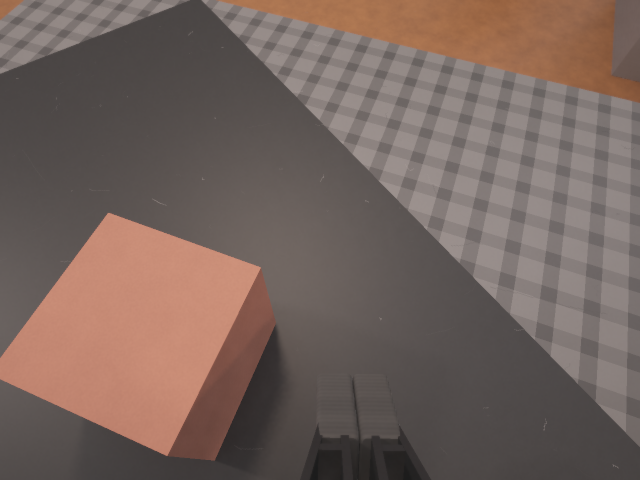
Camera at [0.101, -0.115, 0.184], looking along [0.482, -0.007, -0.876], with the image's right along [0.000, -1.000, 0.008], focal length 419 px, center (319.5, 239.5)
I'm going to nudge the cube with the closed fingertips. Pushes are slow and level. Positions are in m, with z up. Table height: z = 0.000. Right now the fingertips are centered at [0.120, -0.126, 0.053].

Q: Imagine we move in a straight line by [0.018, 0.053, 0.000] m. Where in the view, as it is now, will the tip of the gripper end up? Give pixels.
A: [182, 335]

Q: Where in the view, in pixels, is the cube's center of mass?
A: [164, 342]

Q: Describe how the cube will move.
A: It slides along with almost no turn.

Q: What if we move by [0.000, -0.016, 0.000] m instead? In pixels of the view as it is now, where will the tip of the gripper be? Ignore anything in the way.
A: [405, 396]

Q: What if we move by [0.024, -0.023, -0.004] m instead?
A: [416, 319]

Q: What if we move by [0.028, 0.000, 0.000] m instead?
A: [348, 304]
